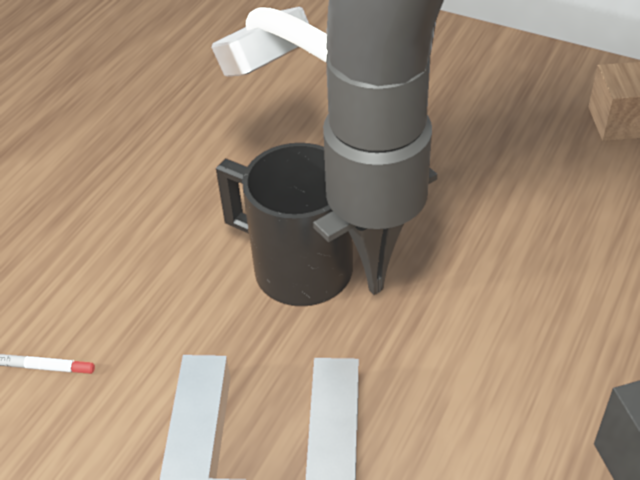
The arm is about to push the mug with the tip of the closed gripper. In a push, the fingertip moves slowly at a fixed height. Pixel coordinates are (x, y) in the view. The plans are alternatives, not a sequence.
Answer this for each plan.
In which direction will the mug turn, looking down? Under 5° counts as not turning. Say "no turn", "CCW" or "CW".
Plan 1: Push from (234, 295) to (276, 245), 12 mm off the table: CW
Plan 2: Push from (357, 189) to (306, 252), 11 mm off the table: CW
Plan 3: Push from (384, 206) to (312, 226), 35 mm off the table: no turn
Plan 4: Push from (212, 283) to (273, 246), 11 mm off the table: CW
